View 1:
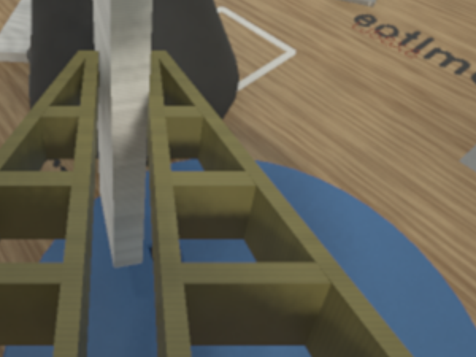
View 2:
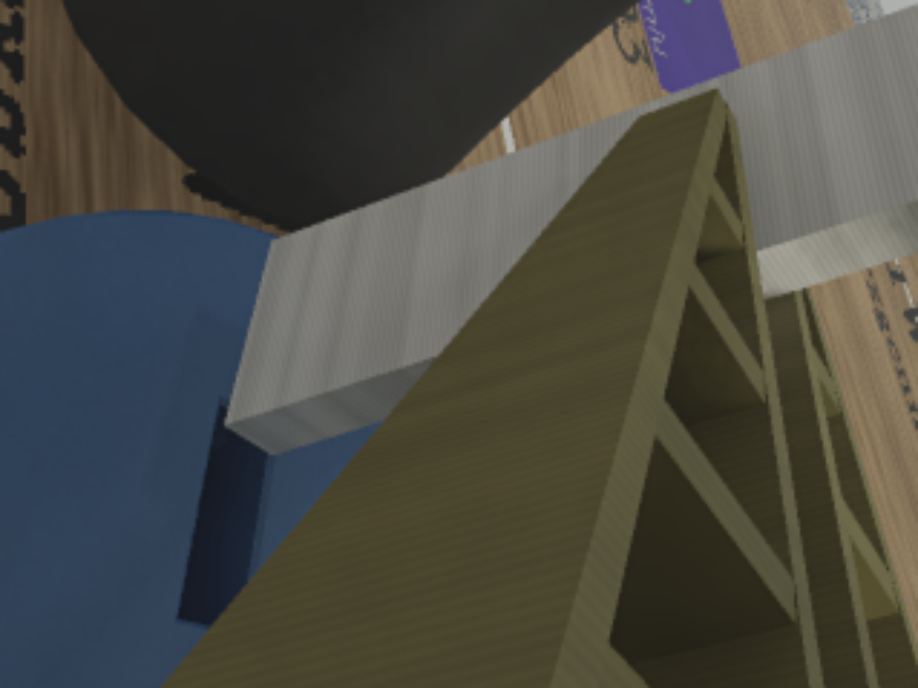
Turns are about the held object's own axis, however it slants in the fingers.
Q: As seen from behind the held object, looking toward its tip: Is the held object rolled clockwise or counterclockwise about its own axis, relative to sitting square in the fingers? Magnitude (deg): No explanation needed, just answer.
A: 11° counterclockwise
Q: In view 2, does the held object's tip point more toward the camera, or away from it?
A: Away
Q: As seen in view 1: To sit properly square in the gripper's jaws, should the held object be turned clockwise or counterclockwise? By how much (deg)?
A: 11° clockwise
